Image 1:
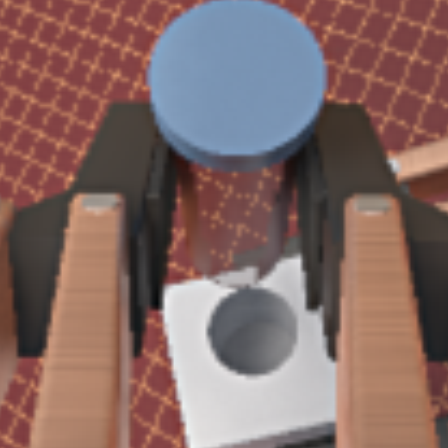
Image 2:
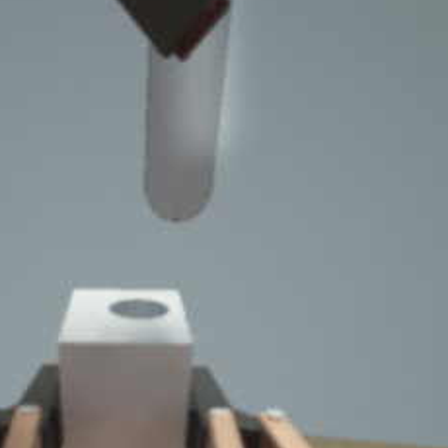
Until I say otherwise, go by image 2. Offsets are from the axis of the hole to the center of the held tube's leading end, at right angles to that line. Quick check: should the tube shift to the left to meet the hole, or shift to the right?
It should shift to the left.
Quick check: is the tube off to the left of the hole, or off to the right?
It's off to the right.
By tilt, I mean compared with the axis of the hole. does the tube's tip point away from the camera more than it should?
yes
